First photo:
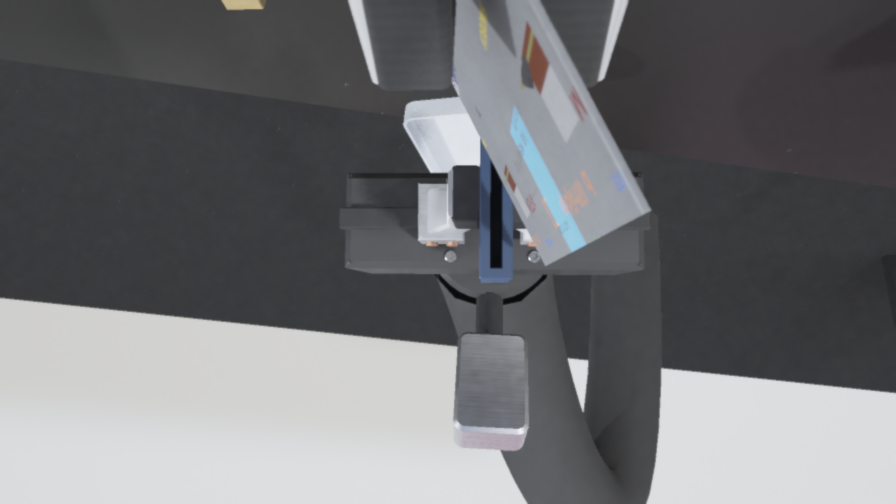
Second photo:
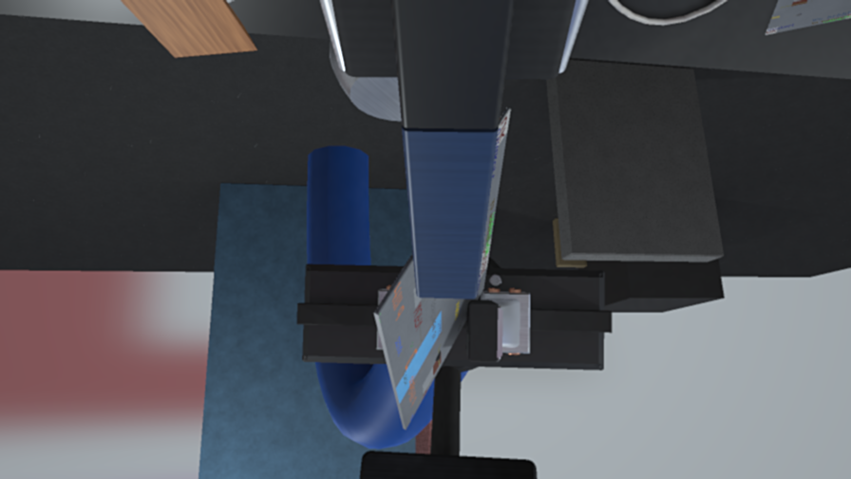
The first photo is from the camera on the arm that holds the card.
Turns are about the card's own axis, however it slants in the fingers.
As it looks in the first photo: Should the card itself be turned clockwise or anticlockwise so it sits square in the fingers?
Clockwise
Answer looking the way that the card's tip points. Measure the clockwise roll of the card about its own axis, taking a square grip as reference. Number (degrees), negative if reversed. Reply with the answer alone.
-27
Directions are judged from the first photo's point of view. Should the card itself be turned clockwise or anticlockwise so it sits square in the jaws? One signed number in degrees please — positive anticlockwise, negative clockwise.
-27
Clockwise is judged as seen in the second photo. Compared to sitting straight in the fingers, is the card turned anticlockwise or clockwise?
Clockwise
